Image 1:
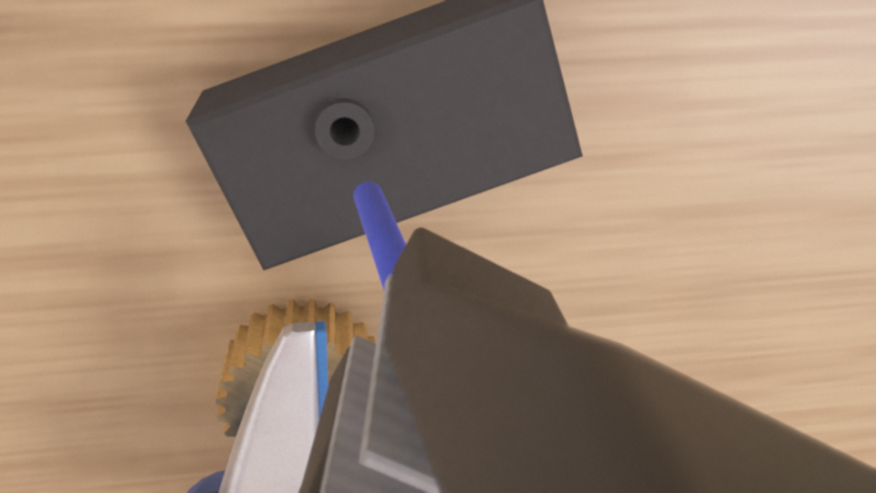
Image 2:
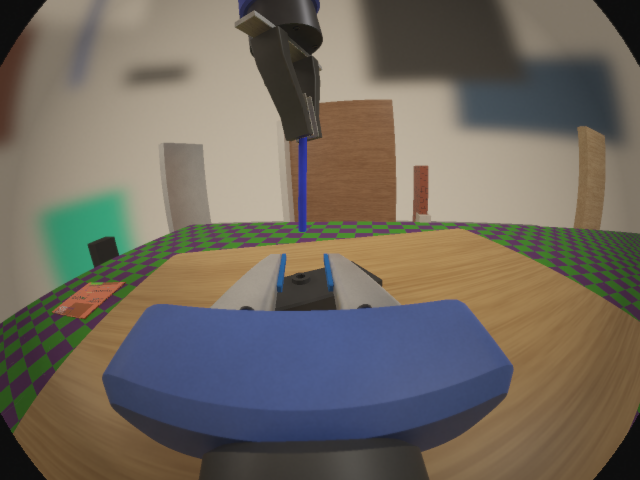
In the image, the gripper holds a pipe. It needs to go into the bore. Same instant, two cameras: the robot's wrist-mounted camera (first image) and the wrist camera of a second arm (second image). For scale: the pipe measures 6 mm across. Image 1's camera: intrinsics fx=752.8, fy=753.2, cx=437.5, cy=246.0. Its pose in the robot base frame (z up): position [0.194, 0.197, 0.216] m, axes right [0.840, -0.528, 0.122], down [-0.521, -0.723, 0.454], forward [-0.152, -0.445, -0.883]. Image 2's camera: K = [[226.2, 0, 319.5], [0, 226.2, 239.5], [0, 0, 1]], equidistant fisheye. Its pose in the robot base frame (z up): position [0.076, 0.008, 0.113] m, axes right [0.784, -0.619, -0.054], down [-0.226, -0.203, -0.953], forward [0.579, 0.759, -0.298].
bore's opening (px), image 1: [344, 131]
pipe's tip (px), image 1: [368, 195]
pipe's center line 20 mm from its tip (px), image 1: [379, 225]
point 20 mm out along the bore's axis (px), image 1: [345, 159]
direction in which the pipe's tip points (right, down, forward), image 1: [-0.19, -0.34, 0.92]
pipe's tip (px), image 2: [302, 231]
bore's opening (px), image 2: [300, 276]
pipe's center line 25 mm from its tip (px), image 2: [302, 196]
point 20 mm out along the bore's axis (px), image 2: [298, 252]
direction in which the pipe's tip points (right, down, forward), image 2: [-0.01, 0.98, 0.18]
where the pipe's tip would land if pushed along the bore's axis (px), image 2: [306, 276]
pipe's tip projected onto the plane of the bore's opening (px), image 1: [362, 137]
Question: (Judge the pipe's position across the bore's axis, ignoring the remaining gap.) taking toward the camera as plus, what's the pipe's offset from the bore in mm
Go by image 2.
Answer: +1.8 mm
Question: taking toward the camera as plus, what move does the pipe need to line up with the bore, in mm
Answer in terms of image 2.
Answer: -1.8 mm
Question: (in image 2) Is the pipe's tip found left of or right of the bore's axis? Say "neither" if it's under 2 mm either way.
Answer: right
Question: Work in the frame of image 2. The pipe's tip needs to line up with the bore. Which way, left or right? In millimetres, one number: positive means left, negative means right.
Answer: 4.3
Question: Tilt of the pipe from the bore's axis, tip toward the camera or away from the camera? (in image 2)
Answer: toward
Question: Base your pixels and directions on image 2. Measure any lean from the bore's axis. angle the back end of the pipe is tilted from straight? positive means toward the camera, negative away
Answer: -7°
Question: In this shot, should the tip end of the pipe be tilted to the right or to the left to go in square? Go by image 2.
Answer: It should be tilted to the right.
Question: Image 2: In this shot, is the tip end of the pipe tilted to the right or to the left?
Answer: It's tilted to the left.
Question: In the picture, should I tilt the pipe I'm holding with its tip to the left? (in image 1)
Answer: No
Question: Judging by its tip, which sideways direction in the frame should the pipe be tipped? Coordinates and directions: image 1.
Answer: Right
